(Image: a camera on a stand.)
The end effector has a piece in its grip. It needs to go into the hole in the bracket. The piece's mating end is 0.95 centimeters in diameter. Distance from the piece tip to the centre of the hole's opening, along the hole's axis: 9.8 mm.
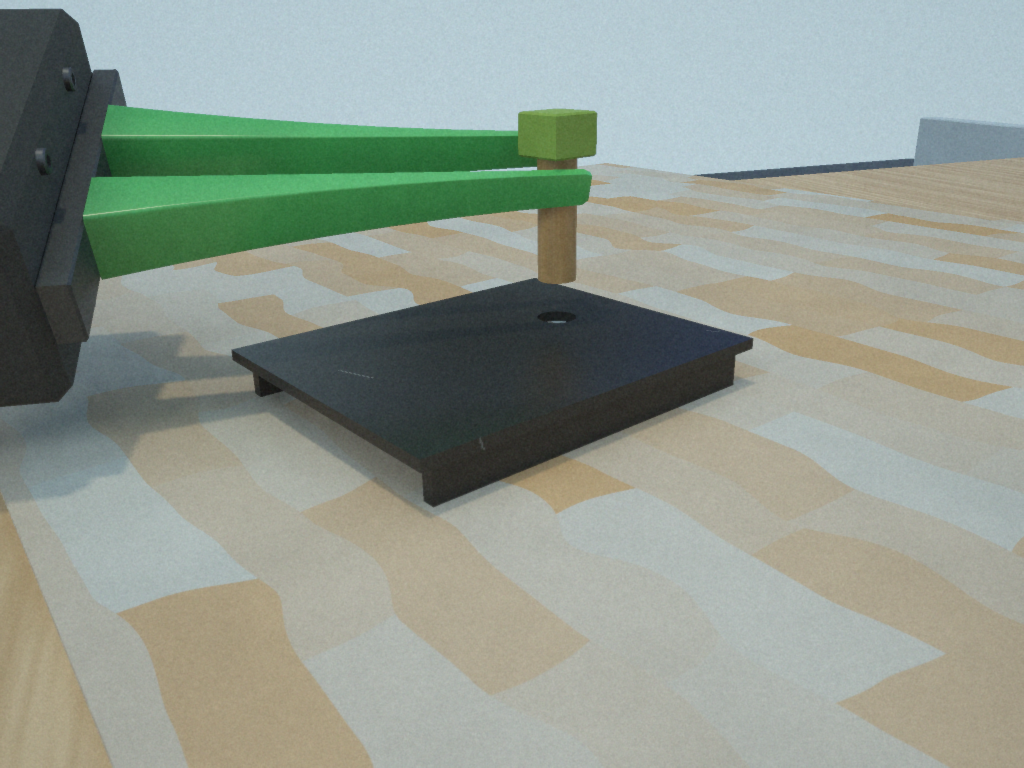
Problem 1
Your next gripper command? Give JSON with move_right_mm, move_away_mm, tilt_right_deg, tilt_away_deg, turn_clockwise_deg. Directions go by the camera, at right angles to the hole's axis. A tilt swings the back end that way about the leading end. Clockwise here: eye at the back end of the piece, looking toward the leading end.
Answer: {"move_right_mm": 0.0, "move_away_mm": 0.0, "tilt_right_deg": 0, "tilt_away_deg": 0, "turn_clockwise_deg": 0}
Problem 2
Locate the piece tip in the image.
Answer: (557, 278)
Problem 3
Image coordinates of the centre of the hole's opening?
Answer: (556, 316)
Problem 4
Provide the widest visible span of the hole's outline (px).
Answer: 39 px
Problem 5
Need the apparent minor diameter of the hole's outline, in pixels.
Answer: 11 px
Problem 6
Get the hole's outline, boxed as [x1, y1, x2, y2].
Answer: [537, 311, 576, 322]
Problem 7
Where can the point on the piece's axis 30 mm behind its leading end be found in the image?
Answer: (557, 154)
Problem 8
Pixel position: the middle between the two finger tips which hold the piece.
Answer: (579, 166)
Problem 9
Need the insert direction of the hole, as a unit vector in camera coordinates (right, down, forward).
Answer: [0.02, 0.93, 0.37]
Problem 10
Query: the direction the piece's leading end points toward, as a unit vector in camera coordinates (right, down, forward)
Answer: [0.02, 0.93, 0.37]
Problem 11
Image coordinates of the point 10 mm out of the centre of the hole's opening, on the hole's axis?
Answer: (556, 278)
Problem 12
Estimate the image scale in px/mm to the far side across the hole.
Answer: 1.2
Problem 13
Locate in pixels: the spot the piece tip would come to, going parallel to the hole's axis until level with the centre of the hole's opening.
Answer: (556, 316)
